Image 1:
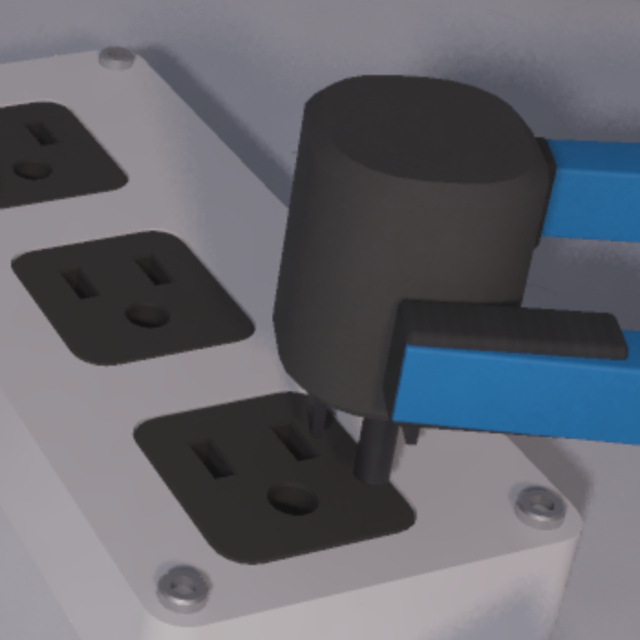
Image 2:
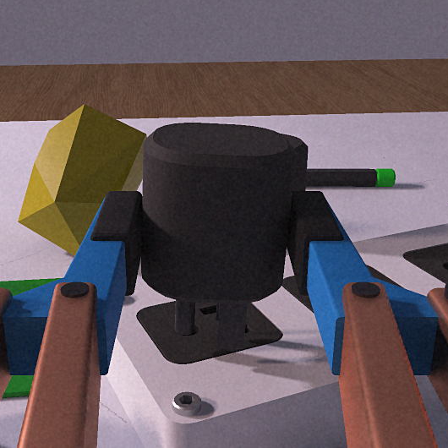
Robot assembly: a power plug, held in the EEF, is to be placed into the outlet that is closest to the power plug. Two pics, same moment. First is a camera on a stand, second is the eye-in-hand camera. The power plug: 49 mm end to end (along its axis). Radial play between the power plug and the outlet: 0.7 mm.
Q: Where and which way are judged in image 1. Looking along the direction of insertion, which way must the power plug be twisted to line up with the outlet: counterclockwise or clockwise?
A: counterclockwise
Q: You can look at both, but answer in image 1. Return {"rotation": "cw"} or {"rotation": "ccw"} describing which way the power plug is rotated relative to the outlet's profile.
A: {"rotation": "cw"}
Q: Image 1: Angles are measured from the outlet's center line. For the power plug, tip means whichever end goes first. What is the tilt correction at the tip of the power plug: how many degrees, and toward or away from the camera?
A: 2.9° away from the camera
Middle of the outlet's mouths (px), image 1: (271, 471)
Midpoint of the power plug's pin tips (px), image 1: (365, 451)
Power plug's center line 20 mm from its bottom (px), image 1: (388, 326)
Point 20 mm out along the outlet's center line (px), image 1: (290, 353)
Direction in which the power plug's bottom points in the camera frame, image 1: [-0.03, 0.88, 0.48]
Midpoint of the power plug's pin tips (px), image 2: (208, 332)
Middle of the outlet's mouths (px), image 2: (207, 323)
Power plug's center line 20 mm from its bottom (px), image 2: (212, 258)
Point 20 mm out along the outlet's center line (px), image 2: (208, 255)
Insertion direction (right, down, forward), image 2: [0.00, 0.93, 0.38]
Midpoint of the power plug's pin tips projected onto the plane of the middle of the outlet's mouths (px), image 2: (208, 348)
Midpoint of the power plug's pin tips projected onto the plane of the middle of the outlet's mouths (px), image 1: (360, 478)
